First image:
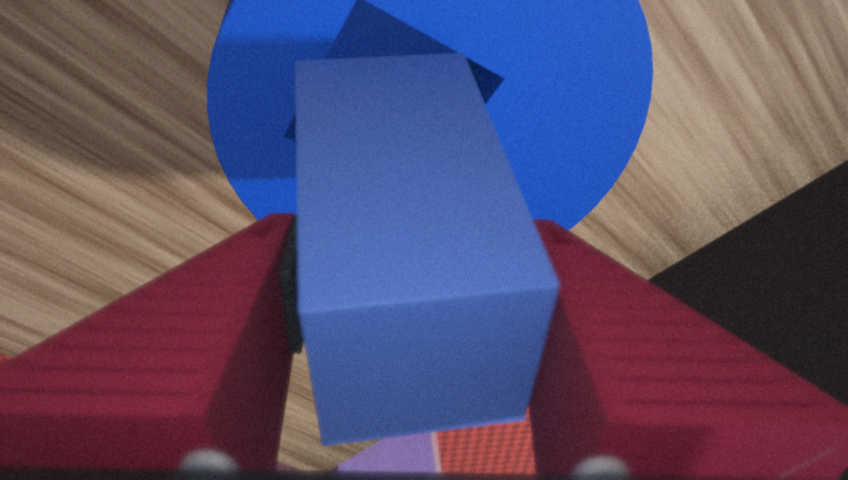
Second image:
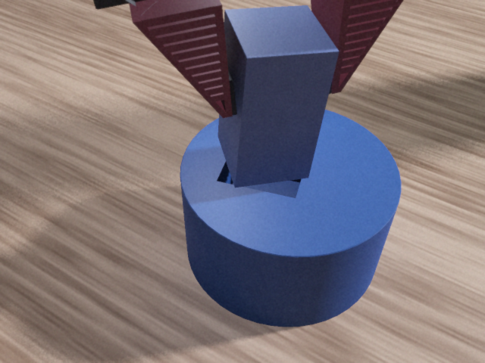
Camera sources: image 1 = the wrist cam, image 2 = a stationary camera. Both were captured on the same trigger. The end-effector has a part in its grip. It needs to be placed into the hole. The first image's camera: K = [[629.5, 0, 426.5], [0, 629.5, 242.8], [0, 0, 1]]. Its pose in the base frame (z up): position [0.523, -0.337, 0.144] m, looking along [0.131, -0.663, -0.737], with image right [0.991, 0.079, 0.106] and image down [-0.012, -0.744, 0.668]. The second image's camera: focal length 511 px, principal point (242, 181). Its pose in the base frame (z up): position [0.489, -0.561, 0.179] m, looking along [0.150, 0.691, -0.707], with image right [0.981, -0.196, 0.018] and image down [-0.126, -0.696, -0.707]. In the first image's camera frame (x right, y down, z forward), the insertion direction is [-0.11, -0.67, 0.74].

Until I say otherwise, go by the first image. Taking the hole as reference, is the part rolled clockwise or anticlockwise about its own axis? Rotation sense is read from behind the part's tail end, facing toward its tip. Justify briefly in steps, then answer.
Across its tip, its midline runs from (304, 132) to (458, 123)
Matched to the hole, that would run from (311, 96) to (445, 155)
So it's rolled about 31° anticlockwise
Answer: Anticlockwise
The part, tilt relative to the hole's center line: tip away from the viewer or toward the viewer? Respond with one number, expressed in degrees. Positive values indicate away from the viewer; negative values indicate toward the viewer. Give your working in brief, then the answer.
Tip at (382, 127)
50 mm back along its center line: (418, 318)
If it were straight, that would be at (400, 312)
The difference has a component of 8.5 px away from the viewer
At about 4.55 px/mm, that's 8.5 / 4.55 = 1.9 mm
Its tail end leans asin(1.9 / 50) = 2° that way, so its tip points toward the viewer
Answer: -2
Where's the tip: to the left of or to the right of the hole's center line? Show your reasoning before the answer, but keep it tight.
Tip at (382, 127), hole at (392, 107)
Gap along the axis ≈ 5.4 mm
Pushed straight in, it lands at (381, 114)
Its miss has a component of 11.9 px to the left
Scale that way ≈ 4.79 px/mm
Offset = 11.9 / 4.79 = 2.5 mm
Answer: Left
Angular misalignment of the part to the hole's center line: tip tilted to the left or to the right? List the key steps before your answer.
Tip at (382, 127)
50 mm back along its center line: (418, 318)
If it were straight, that would be at (400, 312)
The difference has a component of 16.5 px to the right
At about 6.87 px/mm, that's 16.5 / 6.87 = 2.4 mm
Its tail end leans asin(2.4 / 50) = 3° that way, so its tip points to the left
Answer: Left
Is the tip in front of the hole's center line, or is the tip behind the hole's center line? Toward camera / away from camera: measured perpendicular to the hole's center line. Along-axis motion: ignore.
Behind
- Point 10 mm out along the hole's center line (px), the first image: (395, 133)
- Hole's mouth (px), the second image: (265, 162)
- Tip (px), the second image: (261, 156)
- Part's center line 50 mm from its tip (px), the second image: (276, 54)
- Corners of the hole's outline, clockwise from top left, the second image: (239, 131), (311, 146), (295, 198), (216, 181)
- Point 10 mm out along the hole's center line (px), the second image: (266, 145)
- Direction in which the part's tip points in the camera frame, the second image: [-0.08, 0.69, 0.72]
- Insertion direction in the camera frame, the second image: [-0.02, 0.71, 0.71]
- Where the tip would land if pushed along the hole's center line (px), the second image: (261, 165)
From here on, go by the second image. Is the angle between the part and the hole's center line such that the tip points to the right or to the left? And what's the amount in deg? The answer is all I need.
Left, 3°
